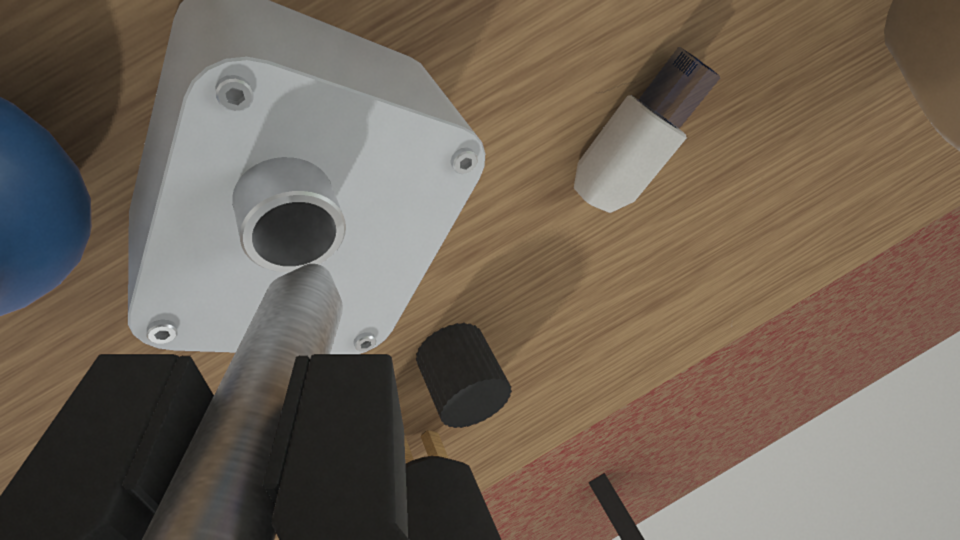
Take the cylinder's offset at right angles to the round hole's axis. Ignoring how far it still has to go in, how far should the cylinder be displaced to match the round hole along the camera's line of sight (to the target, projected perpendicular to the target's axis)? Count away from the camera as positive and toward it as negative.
-4.8 mm

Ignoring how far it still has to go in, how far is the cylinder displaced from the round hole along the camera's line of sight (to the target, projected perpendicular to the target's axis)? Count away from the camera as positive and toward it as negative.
+4.8 mm

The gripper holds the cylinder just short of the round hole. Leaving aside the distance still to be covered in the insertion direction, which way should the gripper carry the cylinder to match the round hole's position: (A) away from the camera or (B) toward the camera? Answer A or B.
B

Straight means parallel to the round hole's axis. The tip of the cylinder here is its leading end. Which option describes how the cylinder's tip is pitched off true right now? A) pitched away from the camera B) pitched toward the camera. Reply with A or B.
A

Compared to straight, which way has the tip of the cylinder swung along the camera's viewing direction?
Away from the camera

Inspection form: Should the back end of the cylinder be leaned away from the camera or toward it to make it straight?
The back end should be leaned 12° away from the camera.

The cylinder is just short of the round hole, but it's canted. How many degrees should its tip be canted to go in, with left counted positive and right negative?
+22°

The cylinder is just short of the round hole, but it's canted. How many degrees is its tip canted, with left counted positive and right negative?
-22°

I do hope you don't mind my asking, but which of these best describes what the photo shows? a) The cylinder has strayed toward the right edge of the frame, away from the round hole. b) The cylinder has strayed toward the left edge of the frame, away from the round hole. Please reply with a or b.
a
